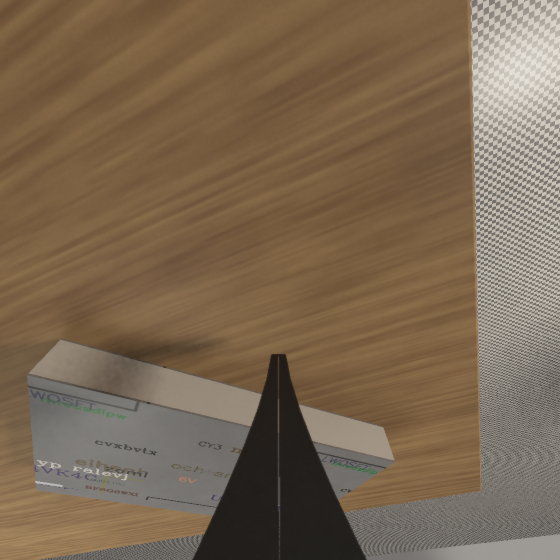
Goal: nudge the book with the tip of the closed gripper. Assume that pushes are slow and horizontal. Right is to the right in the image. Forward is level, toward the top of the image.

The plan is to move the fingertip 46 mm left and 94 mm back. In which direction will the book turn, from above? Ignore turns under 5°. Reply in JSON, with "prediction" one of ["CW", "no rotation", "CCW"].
{"prediction": "no rotation"}

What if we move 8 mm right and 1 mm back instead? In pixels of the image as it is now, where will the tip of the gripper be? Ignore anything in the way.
(295, 359)

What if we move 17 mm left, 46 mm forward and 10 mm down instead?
(237, 263)
